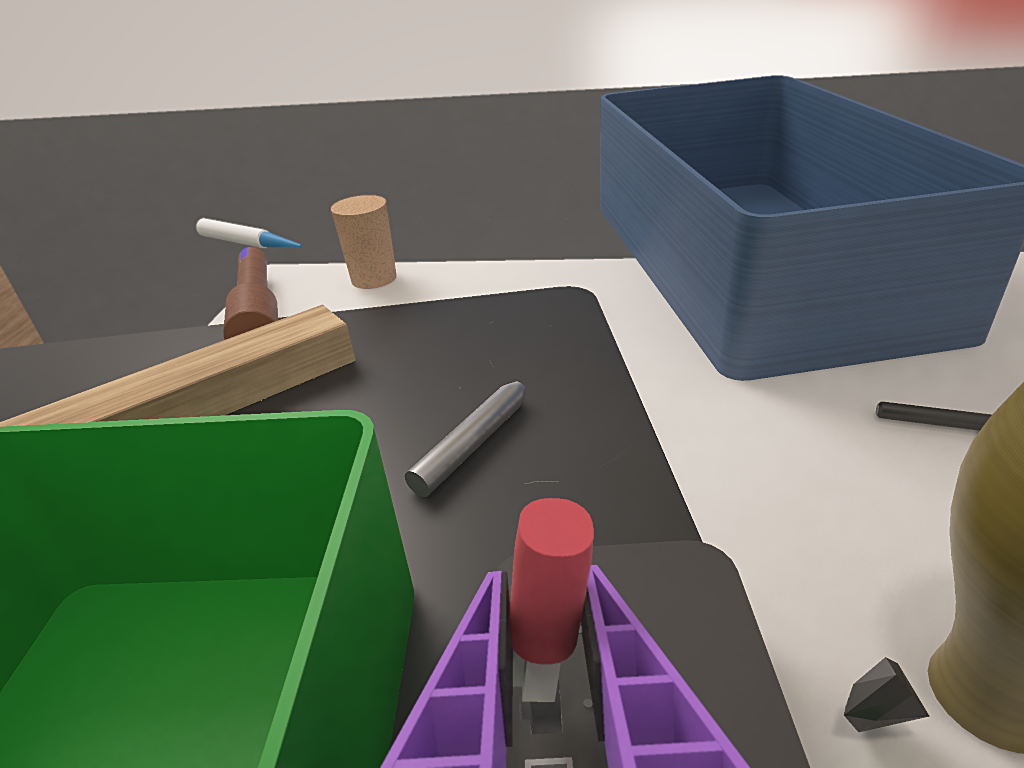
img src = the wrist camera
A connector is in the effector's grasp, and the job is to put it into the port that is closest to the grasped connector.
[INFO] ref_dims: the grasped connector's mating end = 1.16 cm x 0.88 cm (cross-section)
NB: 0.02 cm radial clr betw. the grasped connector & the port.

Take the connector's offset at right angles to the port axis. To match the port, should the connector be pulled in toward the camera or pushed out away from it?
Pulled in
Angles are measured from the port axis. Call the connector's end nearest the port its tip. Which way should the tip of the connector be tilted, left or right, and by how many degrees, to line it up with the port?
Right, 7.1 degrees
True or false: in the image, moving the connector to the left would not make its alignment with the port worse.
False
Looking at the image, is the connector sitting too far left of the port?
Yes
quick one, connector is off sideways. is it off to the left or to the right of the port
to the left
